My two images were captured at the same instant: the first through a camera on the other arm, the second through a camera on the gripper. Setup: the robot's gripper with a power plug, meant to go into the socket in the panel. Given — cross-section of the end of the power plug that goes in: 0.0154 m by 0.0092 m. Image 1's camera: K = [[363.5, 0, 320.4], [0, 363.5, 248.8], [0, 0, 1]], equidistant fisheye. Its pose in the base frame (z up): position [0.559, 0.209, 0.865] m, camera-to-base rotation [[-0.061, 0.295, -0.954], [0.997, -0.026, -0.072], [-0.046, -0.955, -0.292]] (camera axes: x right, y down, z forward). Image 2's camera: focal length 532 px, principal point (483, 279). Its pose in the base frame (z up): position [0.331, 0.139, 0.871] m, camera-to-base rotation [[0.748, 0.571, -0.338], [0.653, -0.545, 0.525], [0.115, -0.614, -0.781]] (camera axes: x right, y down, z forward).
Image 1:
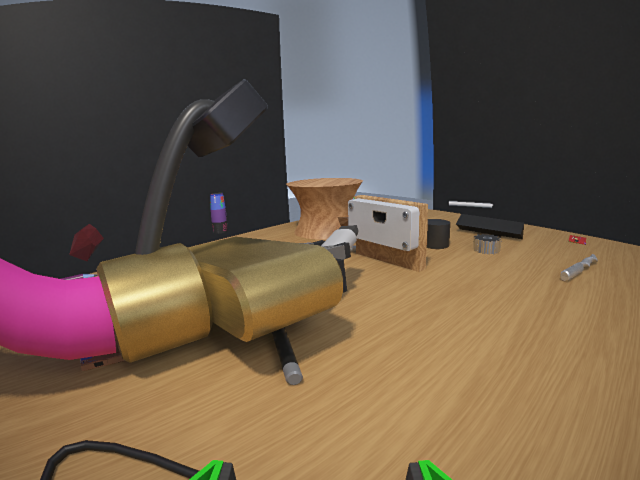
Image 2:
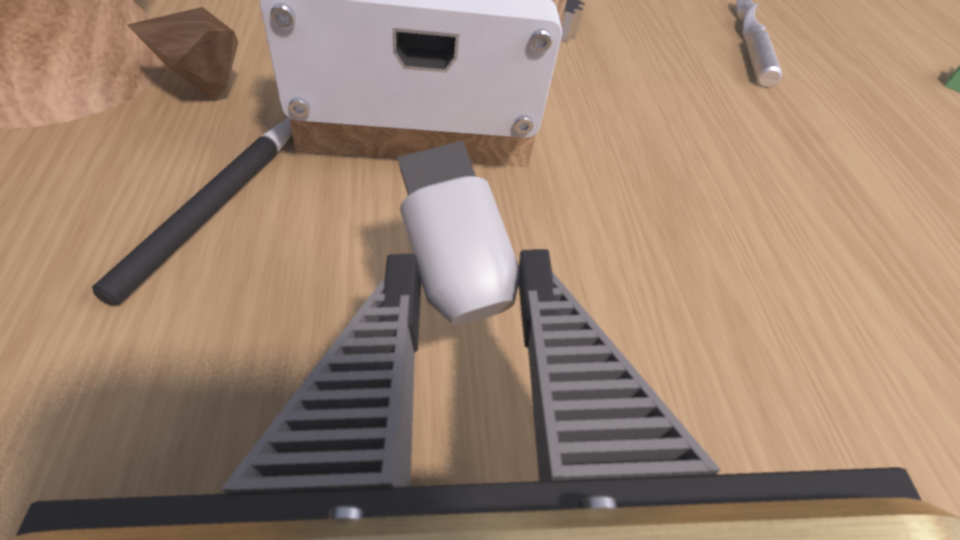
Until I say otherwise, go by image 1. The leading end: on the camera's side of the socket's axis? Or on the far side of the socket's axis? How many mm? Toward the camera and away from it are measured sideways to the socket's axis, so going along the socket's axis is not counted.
1.2 mm to the camera's side

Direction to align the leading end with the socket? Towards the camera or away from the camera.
away

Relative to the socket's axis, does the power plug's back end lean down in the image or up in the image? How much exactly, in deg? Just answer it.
21 degrees down

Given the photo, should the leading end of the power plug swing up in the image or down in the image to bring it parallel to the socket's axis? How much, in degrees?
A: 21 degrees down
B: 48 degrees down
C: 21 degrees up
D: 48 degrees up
A

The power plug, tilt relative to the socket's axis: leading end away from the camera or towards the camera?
away

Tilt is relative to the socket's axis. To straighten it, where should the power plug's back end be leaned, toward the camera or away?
It should be leaned away from the camera.

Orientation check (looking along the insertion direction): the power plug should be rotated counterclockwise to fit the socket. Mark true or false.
False

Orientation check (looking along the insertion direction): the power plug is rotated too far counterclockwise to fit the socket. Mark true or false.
True
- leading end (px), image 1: (350, 230)
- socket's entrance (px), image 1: (379, 217)
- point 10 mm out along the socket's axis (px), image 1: (372, 218)
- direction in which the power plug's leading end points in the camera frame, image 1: [0.49, -0.53, 0.70]
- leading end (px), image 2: (431, 159)
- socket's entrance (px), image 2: (425, 51)
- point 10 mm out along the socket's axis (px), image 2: (424, 71)
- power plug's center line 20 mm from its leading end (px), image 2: (456, 234)
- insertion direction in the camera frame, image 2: [-0.03, -0.79, 0.61]
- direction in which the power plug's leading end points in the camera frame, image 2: [-0.31, -0.90, 0.30]
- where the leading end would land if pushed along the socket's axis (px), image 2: (435, 67)
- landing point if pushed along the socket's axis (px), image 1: (381, 222)

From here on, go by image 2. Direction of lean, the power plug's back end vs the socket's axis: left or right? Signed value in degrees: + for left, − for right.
-18

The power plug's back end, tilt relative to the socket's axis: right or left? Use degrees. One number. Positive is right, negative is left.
18
